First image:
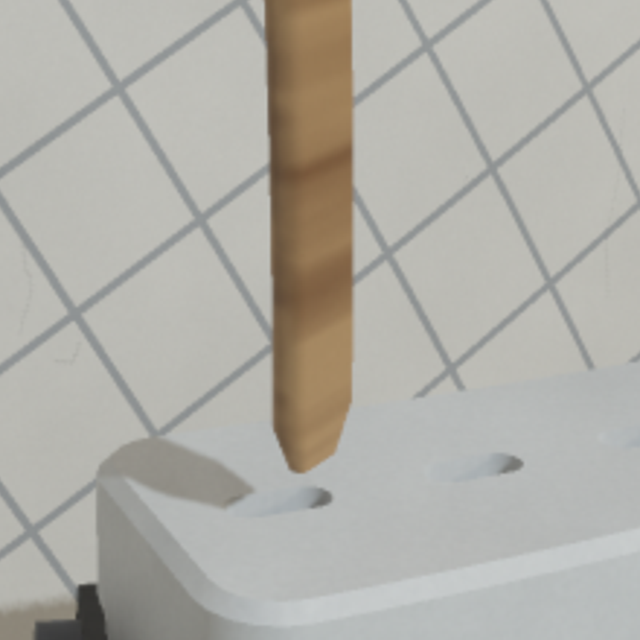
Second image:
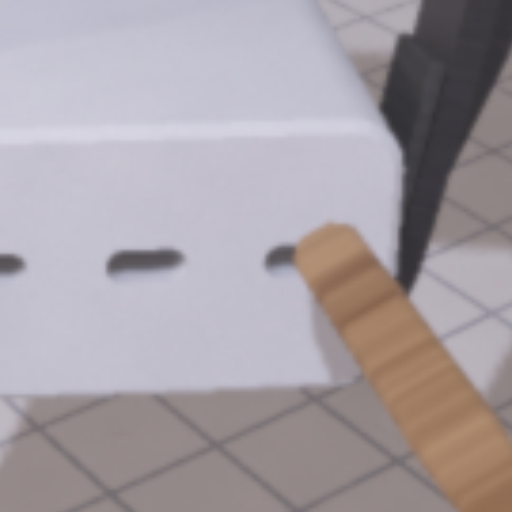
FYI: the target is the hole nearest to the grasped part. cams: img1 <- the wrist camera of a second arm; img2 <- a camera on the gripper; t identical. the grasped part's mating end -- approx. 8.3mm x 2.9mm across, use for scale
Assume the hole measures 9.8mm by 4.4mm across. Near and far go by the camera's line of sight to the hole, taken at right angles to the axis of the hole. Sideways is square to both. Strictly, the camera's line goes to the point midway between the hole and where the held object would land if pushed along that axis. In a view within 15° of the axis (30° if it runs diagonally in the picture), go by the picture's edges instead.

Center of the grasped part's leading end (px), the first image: (312, 459)
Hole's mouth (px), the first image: (277, 501)
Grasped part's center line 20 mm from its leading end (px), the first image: (312, 215)
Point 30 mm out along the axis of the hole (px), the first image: (286, 142)
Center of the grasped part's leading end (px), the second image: (317, 236)
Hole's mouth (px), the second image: (304, 260)
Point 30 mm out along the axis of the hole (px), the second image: (351, 386)
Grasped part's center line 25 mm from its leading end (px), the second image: (377, 321)
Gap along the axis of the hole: 6.3 mm
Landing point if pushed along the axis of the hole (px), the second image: (307, 212)
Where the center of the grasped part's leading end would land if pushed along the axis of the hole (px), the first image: (308, 532)
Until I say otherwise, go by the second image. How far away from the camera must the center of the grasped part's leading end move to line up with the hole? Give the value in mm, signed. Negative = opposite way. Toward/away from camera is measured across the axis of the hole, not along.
5.8
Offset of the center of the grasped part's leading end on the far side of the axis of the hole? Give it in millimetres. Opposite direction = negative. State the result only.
-5.8
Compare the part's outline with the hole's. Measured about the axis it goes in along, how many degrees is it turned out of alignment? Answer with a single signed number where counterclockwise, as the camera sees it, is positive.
+28 degrees
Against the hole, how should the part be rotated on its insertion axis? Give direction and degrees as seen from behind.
Clockwise 28°
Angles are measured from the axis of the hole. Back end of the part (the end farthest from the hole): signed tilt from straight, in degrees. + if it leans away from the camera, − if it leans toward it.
-3°
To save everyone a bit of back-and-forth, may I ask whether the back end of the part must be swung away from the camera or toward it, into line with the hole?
Away
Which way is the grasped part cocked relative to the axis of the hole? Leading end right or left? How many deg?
6° left
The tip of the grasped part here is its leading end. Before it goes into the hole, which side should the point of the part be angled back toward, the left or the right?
It should be angled back toward the right.
